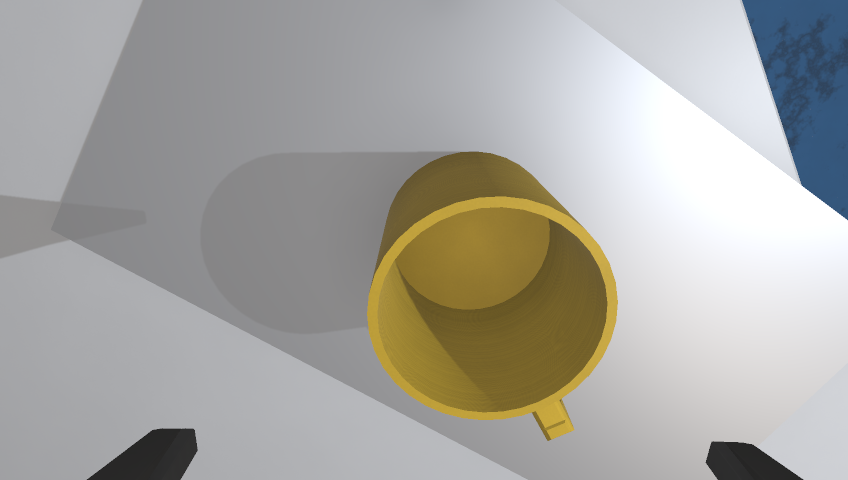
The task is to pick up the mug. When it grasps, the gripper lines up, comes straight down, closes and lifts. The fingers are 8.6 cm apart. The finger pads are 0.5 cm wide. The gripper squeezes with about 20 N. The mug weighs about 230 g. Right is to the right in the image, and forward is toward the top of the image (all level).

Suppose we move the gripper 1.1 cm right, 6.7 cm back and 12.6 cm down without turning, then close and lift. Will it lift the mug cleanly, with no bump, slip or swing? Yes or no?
Yes
